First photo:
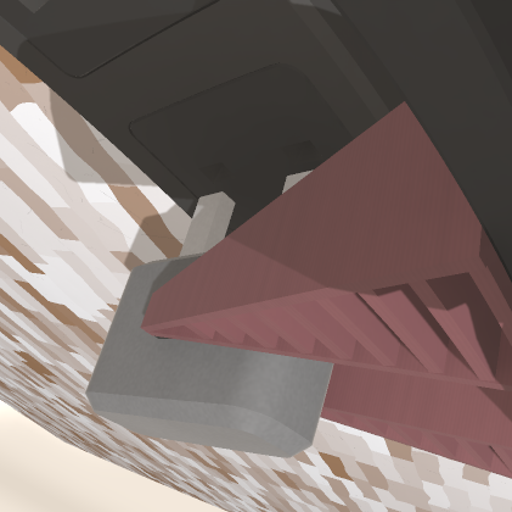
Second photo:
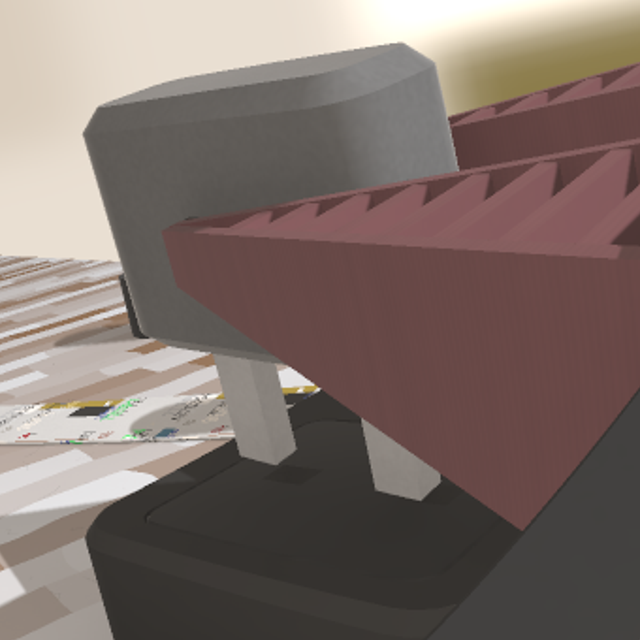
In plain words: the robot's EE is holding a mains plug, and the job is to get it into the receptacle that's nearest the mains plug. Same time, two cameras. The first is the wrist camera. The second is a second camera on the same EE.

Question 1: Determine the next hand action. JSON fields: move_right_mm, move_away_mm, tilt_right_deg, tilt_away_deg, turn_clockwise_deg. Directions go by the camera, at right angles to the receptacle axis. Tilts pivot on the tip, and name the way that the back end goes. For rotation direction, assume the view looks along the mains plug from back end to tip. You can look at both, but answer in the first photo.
{"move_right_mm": -2.6, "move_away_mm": -2.2, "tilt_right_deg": -8, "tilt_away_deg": 0, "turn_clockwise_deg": -2}
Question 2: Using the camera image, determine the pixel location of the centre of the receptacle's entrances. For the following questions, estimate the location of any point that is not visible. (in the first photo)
(256, 163)
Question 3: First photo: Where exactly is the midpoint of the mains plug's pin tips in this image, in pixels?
(260, 188)
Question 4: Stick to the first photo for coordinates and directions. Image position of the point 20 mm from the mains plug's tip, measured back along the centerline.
(232, 280)
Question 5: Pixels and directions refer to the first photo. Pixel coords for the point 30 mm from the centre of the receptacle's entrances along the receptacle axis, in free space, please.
(190, 295)
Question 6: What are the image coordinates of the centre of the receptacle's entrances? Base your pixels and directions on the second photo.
(358, 483)
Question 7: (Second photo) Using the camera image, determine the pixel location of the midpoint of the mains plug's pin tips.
(334, 472)
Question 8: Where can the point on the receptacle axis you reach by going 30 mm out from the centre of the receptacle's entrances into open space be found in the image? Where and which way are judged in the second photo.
(310, 246)
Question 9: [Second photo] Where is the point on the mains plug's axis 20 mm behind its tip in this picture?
(299, 319)
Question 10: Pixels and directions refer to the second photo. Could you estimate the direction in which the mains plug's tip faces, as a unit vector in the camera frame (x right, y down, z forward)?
[0.28, 0.94, 0.21]
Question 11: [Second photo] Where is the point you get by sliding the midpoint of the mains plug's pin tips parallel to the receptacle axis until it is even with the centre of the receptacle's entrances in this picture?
(339, 495)
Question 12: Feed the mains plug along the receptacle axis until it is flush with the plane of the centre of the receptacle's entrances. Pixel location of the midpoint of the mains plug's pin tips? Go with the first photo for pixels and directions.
(266, 175)
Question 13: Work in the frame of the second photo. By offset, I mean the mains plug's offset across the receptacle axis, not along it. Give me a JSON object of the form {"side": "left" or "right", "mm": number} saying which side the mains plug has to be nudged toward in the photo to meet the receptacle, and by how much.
{"side": "right", "mm": 3}
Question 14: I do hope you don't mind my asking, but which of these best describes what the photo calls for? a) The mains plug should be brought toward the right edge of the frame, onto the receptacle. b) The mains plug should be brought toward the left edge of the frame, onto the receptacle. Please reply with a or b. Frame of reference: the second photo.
a
